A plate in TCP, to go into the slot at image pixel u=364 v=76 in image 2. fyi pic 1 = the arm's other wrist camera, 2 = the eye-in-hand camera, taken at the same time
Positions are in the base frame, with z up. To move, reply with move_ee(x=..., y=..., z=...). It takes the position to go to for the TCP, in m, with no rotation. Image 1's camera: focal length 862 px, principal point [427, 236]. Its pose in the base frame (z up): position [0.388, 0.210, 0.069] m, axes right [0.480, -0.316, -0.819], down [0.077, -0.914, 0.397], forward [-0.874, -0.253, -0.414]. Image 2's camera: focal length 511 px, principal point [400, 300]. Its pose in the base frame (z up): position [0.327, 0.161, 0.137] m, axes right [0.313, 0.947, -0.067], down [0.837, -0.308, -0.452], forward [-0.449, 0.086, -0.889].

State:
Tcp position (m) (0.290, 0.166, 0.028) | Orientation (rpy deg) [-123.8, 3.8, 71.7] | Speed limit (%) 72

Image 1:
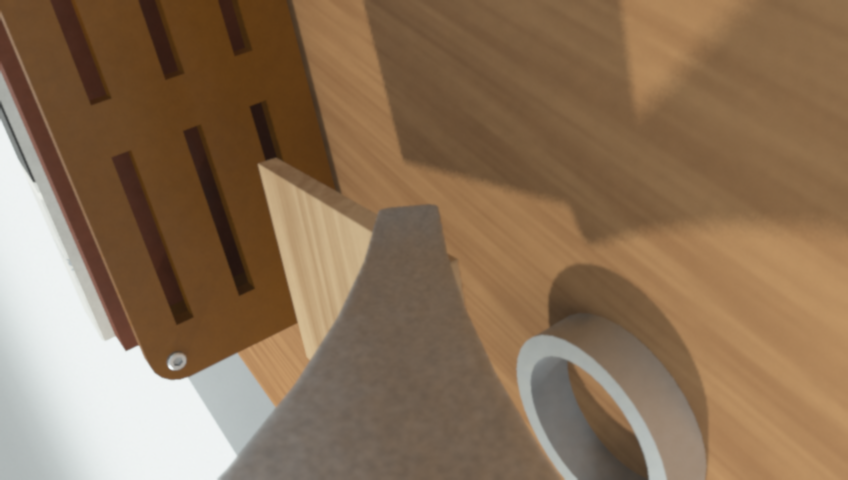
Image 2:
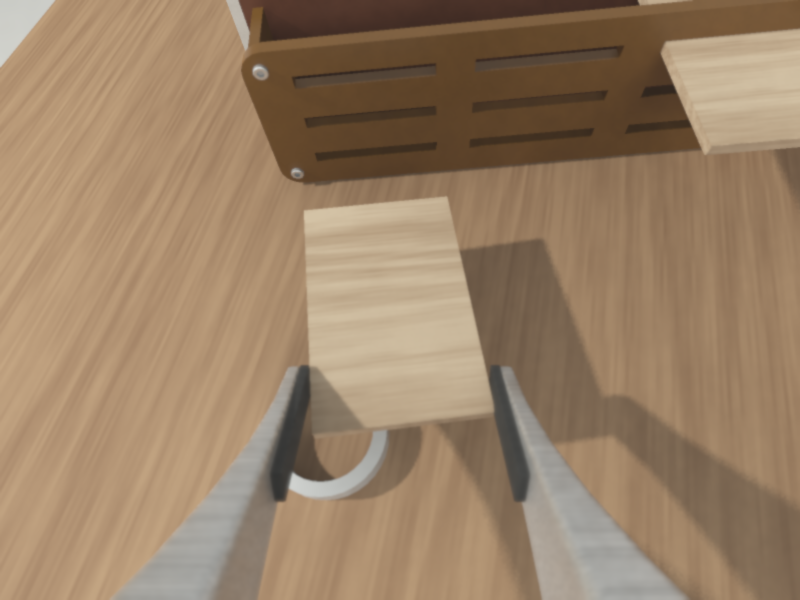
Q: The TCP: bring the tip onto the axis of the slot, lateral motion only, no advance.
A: move_ee(x=0.290, y=0.166, z=0.044)
